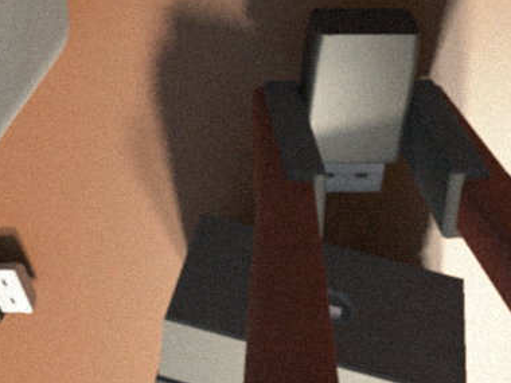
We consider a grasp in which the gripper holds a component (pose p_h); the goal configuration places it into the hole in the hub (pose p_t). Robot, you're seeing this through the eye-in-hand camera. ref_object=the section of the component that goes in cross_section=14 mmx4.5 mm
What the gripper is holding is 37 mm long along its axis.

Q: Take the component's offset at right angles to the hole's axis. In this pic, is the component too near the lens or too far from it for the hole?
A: Too far

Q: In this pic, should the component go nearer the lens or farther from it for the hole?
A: Nearer
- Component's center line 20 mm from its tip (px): (352, 100)
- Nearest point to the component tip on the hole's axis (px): (320, 250)

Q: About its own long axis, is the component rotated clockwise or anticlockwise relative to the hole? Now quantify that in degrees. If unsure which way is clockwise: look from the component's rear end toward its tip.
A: 17° anticlockwise

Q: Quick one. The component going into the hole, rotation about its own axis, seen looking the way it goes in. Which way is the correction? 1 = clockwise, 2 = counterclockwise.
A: 1
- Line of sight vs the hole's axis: 42°
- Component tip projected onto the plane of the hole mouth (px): (330, 231)

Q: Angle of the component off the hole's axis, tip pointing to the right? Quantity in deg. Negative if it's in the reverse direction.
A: +3

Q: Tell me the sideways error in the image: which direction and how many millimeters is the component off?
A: Right, 1.0 mm

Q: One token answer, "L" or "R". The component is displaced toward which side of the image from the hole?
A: R
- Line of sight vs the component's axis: 48°
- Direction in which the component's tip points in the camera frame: [-0.01, 0.86, 0.51]

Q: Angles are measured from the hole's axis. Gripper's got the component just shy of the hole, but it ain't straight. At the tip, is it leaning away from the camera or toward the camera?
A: Away

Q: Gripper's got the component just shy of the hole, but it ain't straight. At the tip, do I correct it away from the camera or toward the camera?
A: Toward
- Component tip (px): (340, 184)
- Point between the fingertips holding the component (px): (346, 109)
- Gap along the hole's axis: 12.4 mm
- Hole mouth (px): (310, 300)
